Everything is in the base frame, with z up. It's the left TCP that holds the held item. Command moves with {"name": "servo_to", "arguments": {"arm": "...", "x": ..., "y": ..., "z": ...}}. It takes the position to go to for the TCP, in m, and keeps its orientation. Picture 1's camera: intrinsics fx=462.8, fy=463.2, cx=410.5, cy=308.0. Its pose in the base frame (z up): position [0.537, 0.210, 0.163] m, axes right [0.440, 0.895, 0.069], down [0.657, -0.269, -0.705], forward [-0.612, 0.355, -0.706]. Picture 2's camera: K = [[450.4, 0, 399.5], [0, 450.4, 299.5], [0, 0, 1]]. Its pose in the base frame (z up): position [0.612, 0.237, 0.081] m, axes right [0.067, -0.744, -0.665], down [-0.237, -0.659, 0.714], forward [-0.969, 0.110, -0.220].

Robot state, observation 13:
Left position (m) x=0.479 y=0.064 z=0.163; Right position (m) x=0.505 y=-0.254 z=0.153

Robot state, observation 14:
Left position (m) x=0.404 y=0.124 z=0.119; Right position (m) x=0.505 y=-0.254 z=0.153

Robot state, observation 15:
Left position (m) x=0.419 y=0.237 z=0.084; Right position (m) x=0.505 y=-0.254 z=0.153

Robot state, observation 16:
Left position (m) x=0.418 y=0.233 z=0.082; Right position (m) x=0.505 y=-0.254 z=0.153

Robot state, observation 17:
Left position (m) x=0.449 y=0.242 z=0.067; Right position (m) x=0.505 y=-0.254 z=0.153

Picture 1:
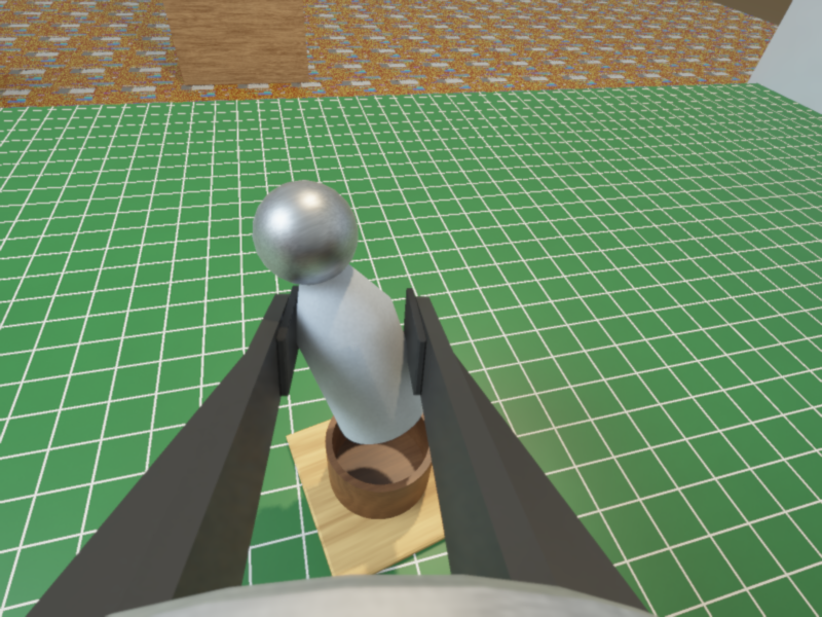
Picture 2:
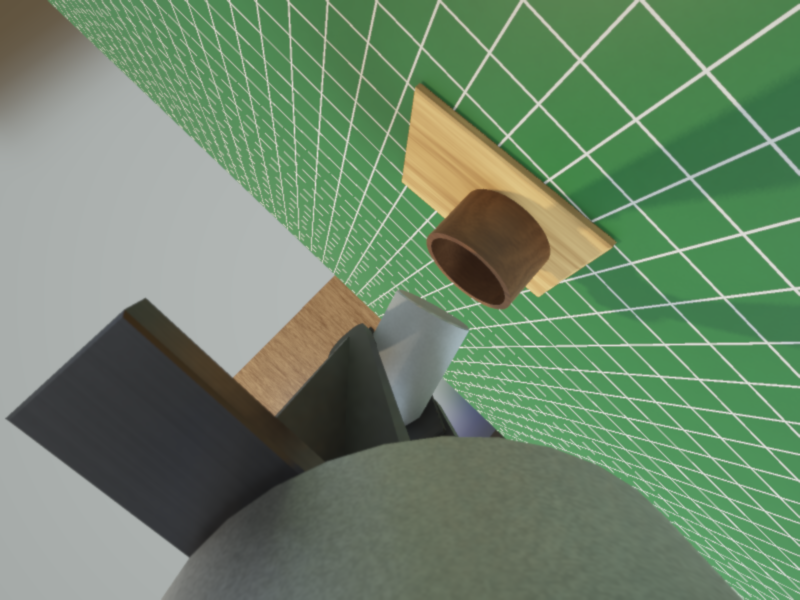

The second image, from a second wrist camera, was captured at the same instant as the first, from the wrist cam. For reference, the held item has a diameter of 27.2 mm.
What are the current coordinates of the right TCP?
x=0.505 y=-0.254 z=0.153
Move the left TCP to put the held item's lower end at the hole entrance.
{"name": "servo_to", "arguments": {"arm": "left", "x": 0.449, "y": 0.242, "z": 0.050}}
